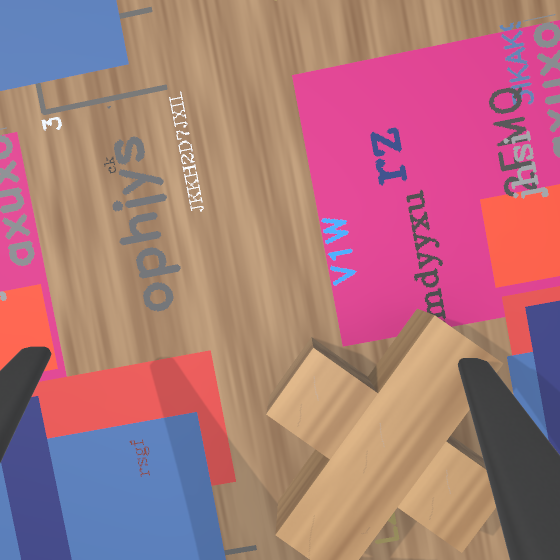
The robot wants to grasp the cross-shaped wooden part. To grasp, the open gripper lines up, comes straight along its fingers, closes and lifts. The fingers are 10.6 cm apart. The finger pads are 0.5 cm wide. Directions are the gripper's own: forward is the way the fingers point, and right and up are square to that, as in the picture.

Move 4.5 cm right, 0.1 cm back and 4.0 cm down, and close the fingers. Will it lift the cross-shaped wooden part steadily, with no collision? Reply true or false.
true
